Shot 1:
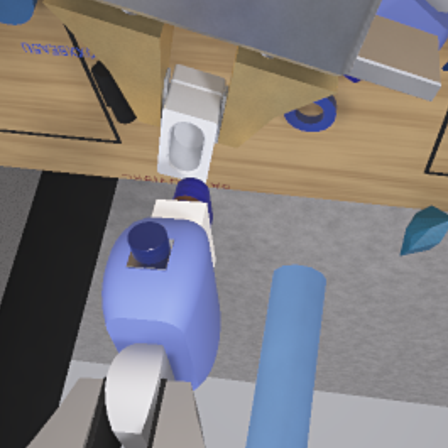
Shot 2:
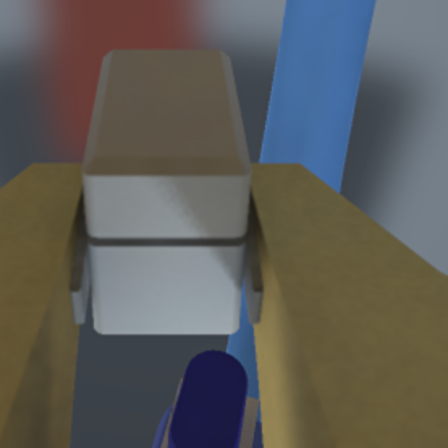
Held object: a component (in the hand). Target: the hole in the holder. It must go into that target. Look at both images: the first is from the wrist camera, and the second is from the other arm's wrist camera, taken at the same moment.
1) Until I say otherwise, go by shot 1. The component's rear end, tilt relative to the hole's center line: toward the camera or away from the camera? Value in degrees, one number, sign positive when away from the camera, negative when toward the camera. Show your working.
Tip at (195, 201)
50 mm back along its center line: (160, 341)
If it were straight, that would be at (167, 345)
The difference has a component of 1.9 px toward the camera
At about 1.9 px/mm, that's 1.9 / 1.9 = 1.0 mm
Its rear end leans asin(1.0 / 50) = 1° that way, so its tip points away from the camera
Answer: -1
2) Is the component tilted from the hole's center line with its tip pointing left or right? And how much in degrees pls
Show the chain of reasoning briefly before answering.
Tip at (195, 201)
50 mm back along its center line: (160, 341)
If it were straight, that would be at (167, 345)
The difference has a component of 7.6 px left
At about 4.05 px/mm, that's 7.6 / 4.05 = 1.9 mm
Its rear end leans asin(1.9 / 50) = 2° that way, so its tip points right
Answer: right, 2°
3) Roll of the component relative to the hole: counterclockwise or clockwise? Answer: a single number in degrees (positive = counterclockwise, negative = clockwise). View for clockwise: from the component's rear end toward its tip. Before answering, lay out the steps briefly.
Across its tip, its midline runs from (180, 200) to (211, 202)
Matched to the hole, that would run from (180, 197) to (211, 205)
So it's rolled about 16° counterclockwise
Answer: 16
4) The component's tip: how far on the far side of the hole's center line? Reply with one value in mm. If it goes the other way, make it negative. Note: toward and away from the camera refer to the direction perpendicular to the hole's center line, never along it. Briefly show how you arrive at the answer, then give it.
Shot 1: tip at (195, 201), hole at (185, 149)
Shot 2: tip at (210, 402), hole at (166, 250)
Let g be the gap along the axis, d the offset away from shot 1's camera, and s the offset to the right in shot 1
s ≈ 6.3 mm
In shot 1 it looks 13.2 mm out along the axis: 0.66 g + 0.75 d - 0.02 s = 13.2
In shot 2 it looks 21.1 mm out along the axis: 0.71 g - 0.7 d - 0.02 s = 21.1
Solving: g = 25.4 mm, d = -4.6 mm
Answer: -4.6
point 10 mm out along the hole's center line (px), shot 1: (180, 171)
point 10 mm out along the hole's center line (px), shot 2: (166, 303)
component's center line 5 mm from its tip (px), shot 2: (208, 423)
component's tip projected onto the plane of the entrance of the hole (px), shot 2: (216, 276)
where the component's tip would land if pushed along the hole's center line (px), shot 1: (207, 144)
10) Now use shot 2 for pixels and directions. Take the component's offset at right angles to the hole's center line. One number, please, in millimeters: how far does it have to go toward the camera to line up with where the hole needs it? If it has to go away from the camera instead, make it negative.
-4.1 mm
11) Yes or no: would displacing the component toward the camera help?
No
